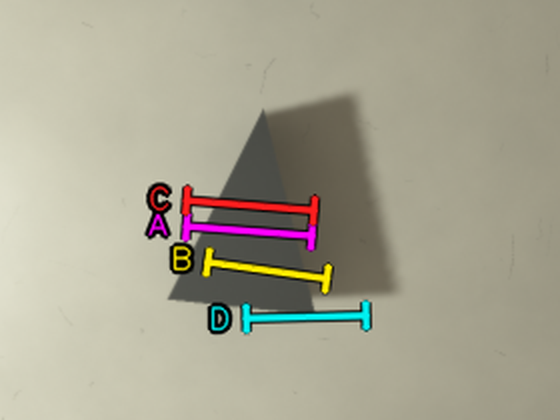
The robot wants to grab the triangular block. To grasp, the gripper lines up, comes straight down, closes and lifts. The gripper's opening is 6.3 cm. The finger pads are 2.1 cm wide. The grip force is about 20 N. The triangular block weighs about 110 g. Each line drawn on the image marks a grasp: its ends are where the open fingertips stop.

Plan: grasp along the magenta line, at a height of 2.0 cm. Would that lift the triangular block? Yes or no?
Yes
